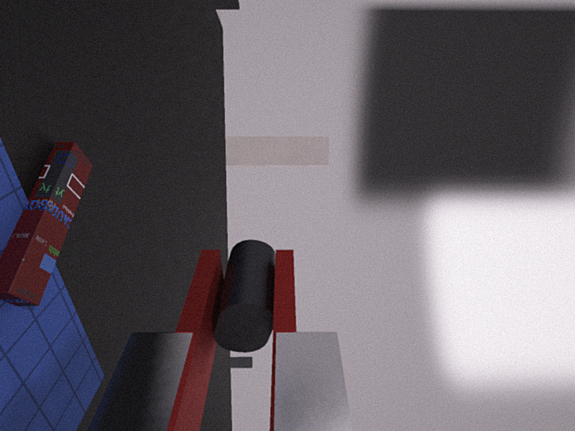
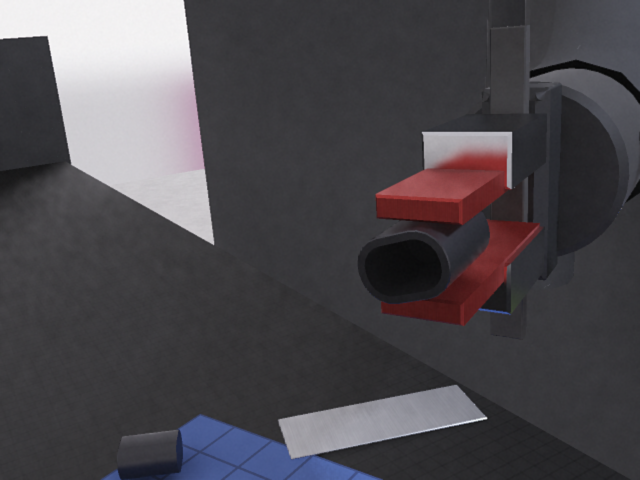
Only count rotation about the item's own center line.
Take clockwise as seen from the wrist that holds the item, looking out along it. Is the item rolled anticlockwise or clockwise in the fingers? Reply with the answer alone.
Clockwise

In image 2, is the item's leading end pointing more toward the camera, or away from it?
Toward

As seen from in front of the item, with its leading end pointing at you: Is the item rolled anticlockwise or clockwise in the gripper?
Anticlockwise
